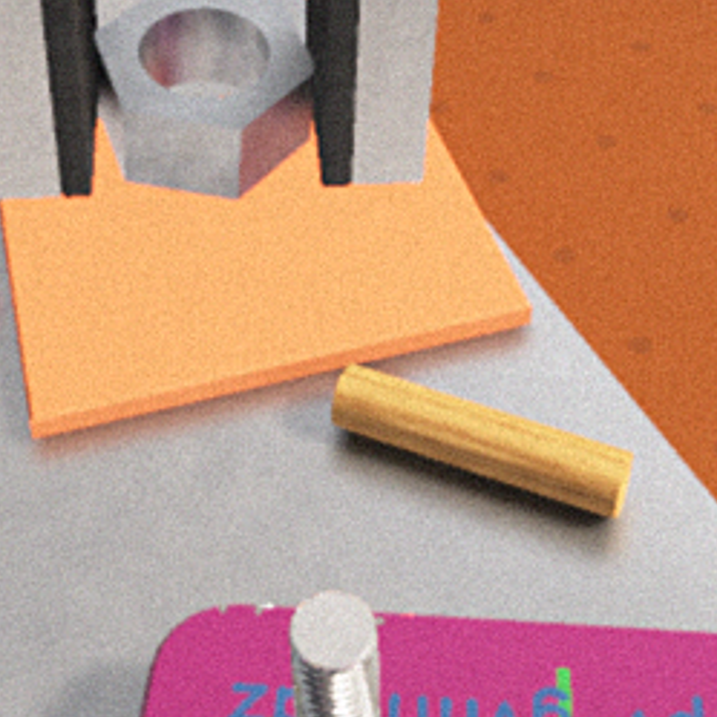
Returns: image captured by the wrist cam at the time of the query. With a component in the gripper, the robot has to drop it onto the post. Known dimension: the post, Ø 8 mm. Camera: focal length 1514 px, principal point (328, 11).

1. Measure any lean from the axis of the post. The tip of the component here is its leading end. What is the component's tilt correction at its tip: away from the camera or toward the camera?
The tip needs 8° toward the camera.
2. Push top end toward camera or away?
away
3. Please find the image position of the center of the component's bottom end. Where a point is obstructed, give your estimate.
(202, 125)
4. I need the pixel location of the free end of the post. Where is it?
(332, 628)
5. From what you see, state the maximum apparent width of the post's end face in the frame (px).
87 px
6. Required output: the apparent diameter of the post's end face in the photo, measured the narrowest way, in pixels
77 px
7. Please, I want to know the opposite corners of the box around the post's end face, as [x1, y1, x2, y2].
[289, 590, 376, 668]
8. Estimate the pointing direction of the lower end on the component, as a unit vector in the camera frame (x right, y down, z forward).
[-0.07, 0.75, 0.66]
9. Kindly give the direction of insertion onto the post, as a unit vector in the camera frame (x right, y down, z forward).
[0.03, 0.83, 0.56]
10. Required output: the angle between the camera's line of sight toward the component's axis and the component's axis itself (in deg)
44°
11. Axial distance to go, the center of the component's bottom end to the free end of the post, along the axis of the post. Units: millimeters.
56.8 mm
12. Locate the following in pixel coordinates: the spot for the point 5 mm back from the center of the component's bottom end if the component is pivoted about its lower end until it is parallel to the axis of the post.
(196, 65)
